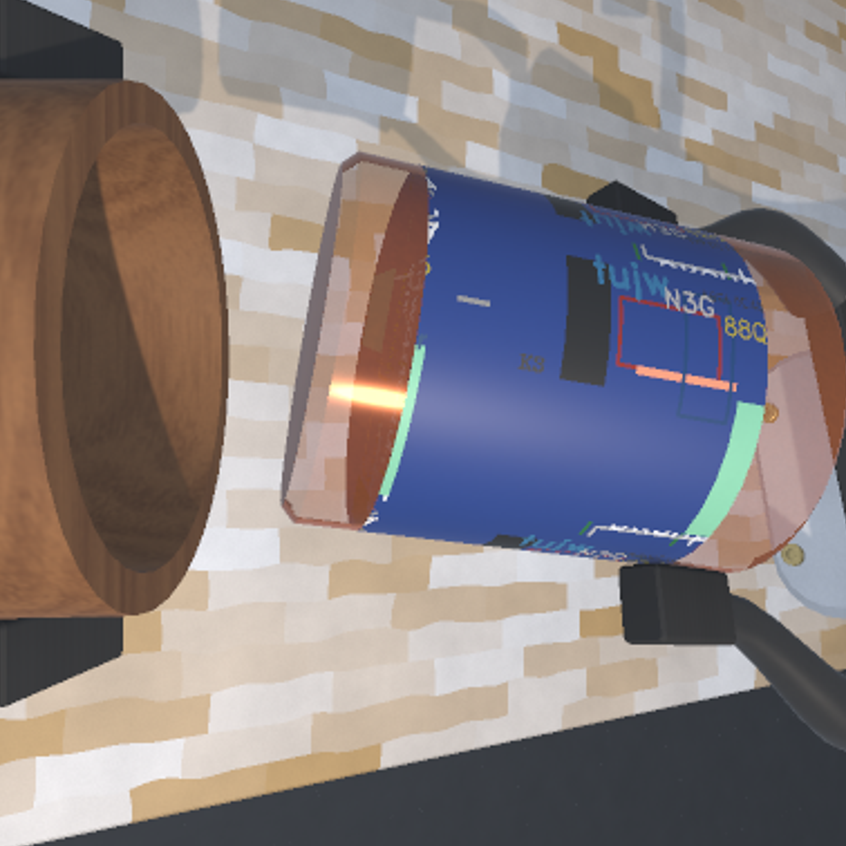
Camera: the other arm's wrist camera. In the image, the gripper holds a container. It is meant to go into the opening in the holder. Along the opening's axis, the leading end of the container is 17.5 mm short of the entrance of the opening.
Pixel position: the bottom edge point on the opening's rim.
(168, 562)
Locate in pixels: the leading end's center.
(309, 333)
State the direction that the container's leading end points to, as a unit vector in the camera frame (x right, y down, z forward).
[-0.96, -0.17, -0.22]
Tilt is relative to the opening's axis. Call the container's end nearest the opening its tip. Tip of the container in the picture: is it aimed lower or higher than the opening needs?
higher
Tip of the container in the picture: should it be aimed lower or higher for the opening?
lower
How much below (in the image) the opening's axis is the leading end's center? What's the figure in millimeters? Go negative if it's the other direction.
-1.8
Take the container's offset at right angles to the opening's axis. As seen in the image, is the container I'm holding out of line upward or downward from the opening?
upward
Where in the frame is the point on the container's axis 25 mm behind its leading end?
(475, 362)
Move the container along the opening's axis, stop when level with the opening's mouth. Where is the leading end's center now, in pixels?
(186, 334)
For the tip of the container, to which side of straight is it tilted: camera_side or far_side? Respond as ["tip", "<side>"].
["tip", "camera_side"]
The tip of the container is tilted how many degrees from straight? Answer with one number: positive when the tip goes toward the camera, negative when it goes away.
+11°
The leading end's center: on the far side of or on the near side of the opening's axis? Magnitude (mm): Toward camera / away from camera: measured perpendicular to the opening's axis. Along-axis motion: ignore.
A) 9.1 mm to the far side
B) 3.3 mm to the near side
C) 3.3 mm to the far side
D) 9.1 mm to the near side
A
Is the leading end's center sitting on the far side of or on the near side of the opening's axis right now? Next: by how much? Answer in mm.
9.1 mm to the far side
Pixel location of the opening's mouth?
(165, 348)
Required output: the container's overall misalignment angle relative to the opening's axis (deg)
15
